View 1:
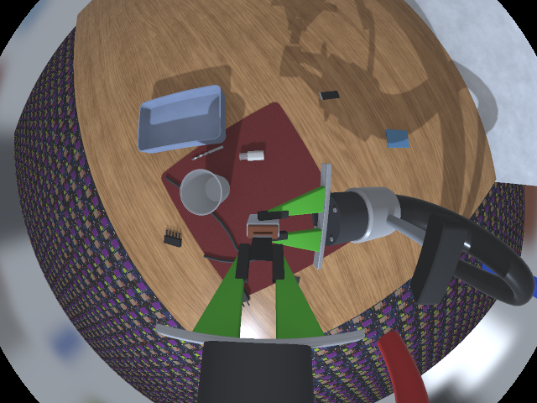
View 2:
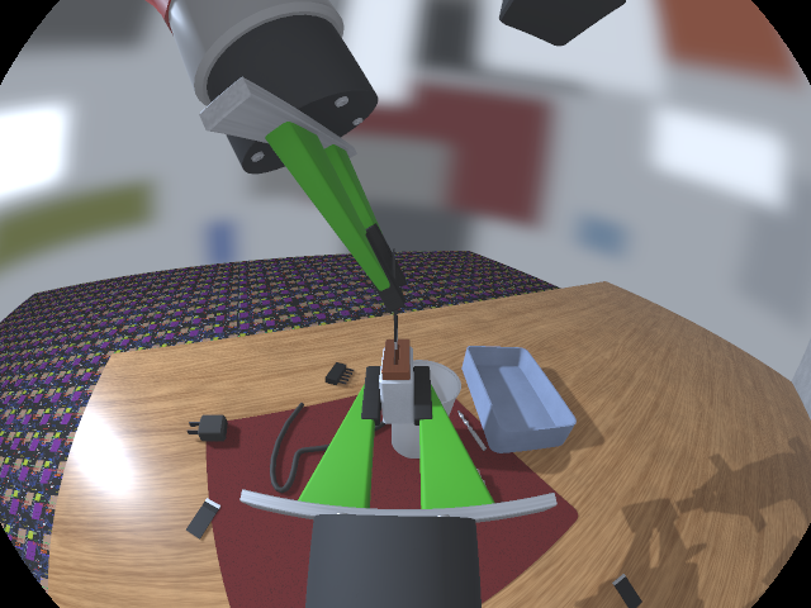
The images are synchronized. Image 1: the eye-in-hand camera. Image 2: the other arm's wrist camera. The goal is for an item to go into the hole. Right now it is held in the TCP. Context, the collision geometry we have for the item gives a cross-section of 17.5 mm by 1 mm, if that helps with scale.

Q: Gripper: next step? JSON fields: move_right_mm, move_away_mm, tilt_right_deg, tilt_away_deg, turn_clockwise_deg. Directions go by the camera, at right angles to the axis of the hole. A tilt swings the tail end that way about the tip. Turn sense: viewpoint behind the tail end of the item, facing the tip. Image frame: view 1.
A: {"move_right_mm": 0.0, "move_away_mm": 0.1, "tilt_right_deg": 0, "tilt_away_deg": 0, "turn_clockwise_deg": 0}
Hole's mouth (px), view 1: [262, 232]
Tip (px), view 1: [262, 236]
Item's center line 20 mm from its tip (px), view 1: [261, 246]
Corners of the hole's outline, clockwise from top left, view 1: [253, 231], [272, 231], [272, 233], [253, 233]
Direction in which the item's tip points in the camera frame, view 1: [0.01, -0.25, 0.97]
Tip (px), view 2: [396, 339]
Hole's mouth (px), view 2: [396, 353]
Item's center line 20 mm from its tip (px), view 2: [394, 301]
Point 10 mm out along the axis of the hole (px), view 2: [396, 336]
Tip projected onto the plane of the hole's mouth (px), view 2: [397, 353]
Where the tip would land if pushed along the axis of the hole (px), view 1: [262, 232]
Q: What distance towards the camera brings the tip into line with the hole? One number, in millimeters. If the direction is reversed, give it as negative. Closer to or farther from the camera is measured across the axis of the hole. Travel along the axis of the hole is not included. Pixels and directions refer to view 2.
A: 0.0
